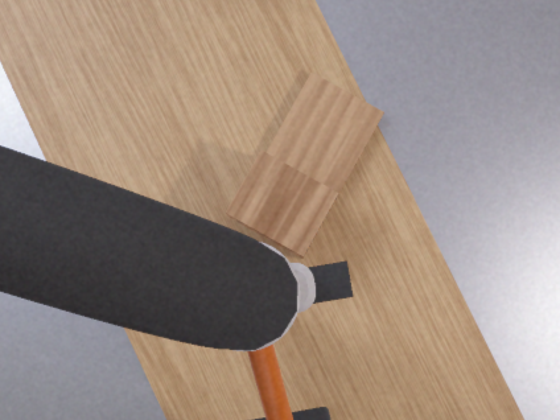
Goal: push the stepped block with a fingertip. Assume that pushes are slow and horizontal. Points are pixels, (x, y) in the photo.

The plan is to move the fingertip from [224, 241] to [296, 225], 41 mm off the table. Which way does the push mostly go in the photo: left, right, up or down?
right

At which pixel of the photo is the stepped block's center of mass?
[292, 189]

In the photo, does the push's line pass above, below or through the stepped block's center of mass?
Below it

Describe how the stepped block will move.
It slides, and turns counterclockwise by about 20° (seen from above).
